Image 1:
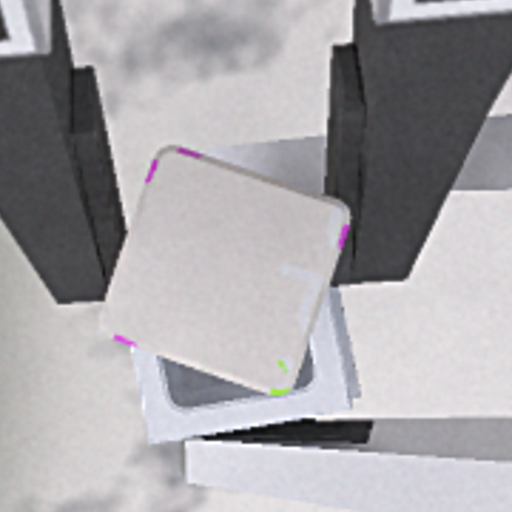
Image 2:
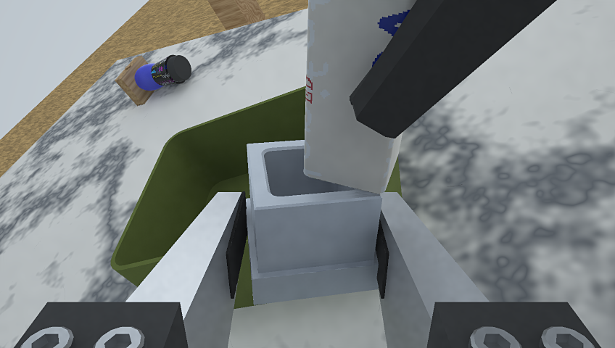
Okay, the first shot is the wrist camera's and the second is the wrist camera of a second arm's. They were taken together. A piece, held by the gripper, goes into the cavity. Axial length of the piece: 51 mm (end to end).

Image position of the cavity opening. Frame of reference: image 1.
[229, 326]
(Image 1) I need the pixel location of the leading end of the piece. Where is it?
[223, 248]
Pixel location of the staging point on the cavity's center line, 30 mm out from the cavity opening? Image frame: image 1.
[213, 356]
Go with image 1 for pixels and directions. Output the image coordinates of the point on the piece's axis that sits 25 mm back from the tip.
[223, 257]
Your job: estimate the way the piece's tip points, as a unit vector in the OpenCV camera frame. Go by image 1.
[0.11, 0.00, 0.99]
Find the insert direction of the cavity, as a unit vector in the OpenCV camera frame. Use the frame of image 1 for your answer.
[0.17, -0.01, 0.99]
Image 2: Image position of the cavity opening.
[308, 167]
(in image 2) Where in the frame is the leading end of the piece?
[352, 163]
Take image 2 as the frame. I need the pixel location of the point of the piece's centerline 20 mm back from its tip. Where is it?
[361, 80]
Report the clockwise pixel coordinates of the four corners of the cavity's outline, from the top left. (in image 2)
[263, 149], [339, 144], [360, 187], [271, 195]
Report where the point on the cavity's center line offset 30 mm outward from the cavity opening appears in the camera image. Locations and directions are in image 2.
[311, 30]
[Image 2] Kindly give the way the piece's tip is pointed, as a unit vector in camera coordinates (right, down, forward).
[-0.03, 0.80, 0.60]
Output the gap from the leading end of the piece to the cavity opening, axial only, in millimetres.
0.8
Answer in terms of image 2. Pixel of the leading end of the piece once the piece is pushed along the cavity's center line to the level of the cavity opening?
[352, 167]
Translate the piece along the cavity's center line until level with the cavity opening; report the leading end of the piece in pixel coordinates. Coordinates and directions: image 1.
[223, 248]
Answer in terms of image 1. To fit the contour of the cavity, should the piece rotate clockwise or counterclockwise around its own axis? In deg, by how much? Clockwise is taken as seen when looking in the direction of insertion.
30° counterclockwise
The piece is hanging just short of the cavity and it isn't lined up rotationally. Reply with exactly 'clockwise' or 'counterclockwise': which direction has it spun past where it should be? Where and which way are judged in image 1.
clockwise
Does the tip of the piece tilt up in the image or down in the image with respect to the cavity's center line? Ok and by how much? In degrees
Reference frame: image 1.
1° down
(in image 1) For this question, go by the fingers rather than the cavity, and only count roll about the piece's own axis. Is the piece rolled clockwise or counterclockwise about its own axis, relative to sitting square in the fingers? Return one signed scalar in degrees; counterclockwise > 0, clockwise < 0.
-23
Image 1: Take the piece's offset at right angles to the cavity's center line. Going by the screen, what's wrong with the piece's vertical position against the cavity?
It's high
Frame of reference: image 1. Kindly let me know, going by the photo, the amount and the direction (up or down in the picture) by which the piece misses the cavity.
Up, 9.8 mm
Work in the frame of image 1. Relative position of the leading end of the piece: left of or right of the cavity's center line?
Left
